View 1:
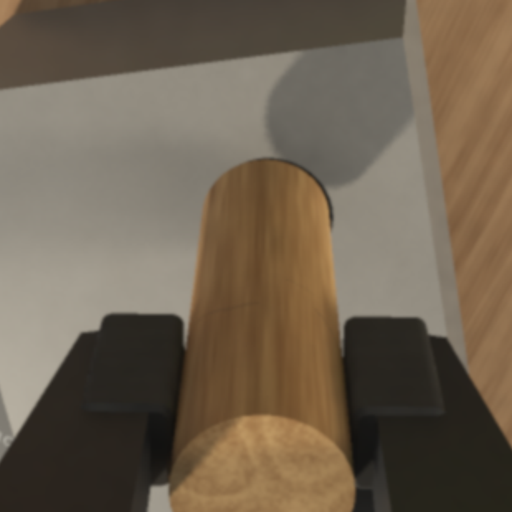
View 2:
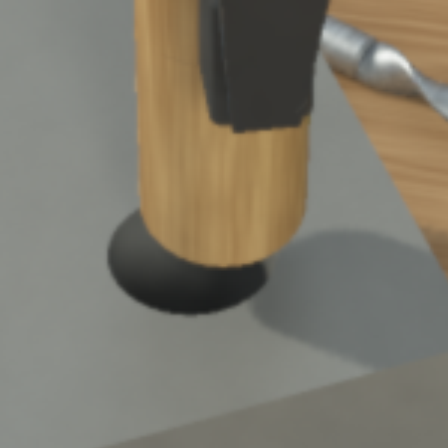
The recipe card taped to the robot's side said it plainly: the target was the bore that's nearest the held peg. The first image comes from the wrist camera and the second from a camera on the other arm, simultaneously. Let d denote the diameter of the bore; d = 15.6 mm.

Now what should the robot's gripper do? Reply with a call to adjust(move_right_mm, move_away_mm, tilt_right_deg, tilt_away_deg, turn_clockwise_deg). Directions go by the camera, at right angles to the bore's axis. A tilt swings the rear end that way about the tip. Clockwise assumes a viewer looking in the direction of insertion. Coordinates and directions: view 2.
adjust(-3.0, -0.3, -1, 7, 0)
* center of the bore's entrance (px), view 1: (271, 214)
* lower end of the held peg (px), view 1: (265, 217)
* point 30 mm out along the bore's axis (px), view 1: (233, 344)
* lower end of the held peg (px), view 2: (223, 199)
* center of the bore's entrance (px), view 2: (192, 253)
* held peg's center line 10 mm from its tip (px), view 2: (223, 131)
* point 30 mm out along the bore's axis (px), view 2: (185, 12)
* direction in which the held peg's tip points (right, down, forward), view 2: [-0.05, 0.59, 0.81]
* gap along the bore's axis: 6.8 mm
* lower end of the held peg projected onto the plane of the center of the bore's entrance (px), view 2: (224, 250)
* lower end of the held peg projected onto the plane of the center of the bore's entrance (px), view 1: (272, 193)
